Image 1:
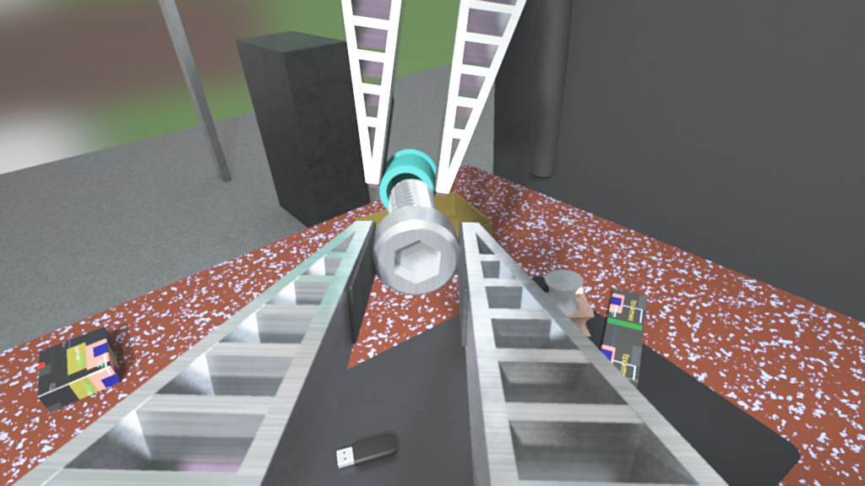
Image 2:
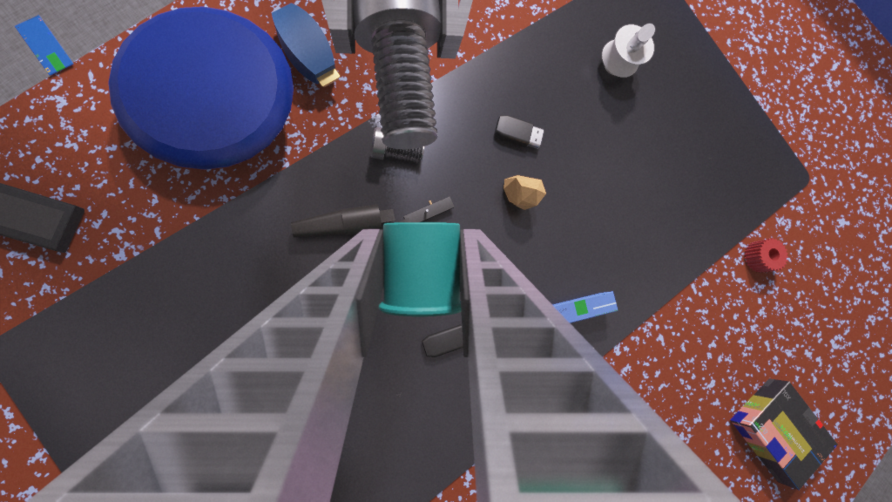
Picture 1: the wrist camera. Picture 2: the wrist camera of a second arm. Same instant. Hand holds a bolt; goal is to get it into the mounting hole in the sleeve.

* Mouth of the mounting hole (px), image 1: (406, 192)
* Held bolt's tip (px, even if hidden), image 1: (411, 198)
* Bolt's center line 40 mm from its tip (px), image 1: (416, 259)
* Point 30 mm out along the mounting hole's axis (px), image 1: (400, 218)
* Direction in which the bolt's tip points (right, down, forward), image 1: [-0.08, -0.51, 0.86]
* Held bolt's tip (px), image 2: (410, 140)
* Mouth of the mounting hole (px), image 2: (421, 223)
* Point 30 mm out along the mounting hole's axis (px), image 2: (421, 119)
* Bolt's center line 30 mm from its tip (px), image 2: (399, 37)
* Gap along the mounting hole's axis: 22.8 mm
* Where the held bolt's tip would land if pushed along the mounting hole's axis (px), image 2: (410, 223)
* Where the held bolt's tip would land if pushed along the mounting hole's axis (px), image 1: (415, 181)
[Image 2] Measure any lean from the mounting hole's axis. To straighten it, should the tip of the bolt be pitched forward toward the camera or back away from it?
The tip should be pitched back away from the camera.
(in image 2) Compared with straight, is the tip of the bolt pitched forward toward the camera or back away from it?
The tip is pitched forward toward the camera.
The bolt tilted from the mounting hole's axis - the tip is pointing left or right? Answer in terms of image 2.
Right
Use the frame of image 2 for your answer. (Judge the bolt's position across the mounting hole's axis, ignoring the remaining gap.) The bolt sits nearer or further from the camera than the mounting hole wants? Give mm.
Nearer, 4.9 mm.
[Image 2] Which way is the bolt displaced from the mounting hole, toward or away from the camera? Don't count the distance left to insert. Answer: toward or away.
toward
